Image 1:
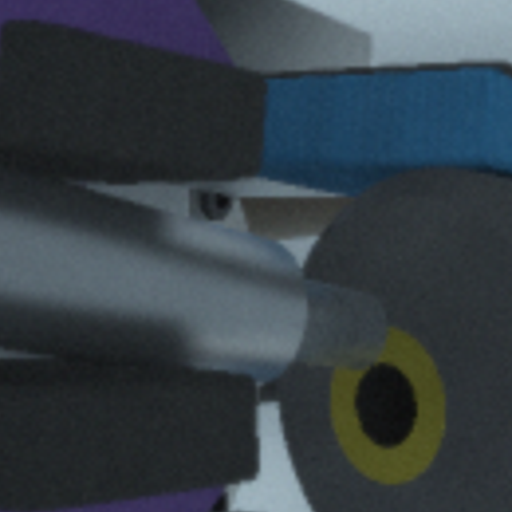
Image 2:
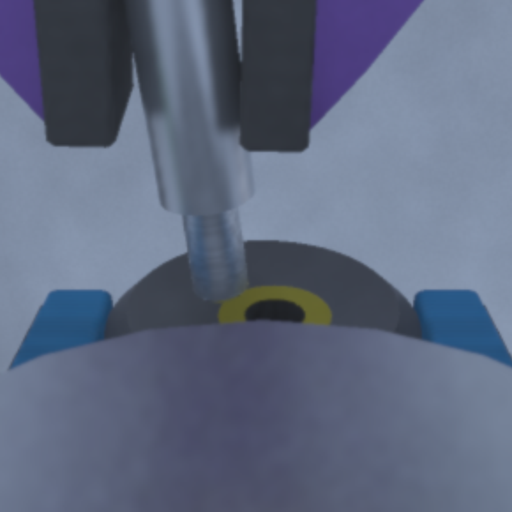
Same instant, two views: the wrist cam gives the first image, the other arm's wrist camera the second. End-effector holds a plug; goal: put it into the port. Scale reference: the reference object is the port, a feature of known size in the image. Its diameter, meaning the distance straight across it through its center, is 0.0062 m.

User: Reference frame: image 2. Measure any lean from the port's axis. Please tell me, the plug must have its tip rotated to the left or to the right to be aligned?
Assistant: To the left.

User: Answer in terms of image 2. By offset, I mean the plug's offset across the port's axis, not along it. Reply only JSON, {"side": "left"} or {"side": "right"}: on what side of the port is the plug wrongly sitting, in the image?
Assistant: {"side": "left"}
